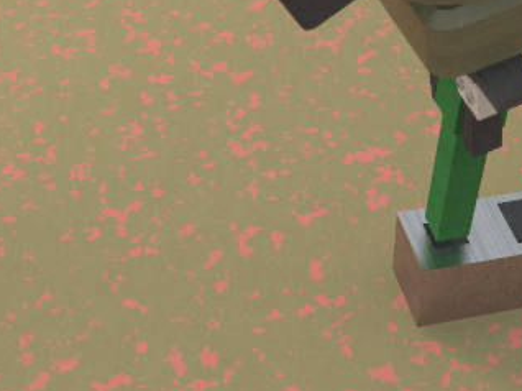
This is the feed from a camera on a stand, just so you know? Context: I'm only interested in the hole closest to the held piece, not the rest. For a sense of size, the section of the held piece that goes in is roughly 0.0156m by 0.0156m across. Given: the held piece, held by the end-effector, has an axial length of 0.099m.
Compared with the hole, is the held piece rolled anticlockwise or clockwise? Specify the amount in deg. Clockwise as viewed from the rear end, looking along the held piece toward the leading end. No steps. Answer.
2 deg anticlockwise
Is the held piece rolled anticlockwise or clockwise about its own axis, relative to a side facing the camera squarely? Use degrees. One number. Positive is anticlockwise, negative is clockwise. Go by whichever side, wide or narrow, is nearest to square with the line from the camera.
29
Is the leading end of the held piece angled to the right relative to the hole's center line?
no
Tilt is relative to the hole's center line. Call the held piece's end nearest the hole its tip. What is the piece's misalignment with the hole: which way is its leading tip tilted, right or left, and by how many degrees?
Left, 3 degrees
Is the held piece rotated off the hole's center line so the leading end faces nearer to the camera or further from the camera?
further
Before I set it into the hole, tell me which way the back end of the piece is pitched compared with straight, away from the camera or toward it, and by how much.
Toward the camera by 3°
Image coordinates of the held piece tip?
(446, 226)
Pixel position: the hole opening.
(445, 233)
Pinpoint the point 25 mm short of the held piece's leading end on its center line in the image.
(454, 188)
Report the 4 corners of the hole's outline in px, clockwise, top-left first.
(423, 224), (456, 218), (468, 242), (434, 248)
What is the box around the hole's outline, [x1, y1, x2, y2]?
[423, 218, 468, 248]
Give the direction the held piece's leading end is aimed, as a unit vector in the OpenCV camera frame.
[-0.02, 0.69, 0.72]
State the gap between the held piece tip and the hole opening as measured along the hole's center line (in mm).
4.3
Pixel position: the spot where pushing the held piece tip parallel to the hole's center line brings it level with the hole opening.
(445, 233)
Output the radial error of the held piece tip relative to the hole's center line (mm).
0.1
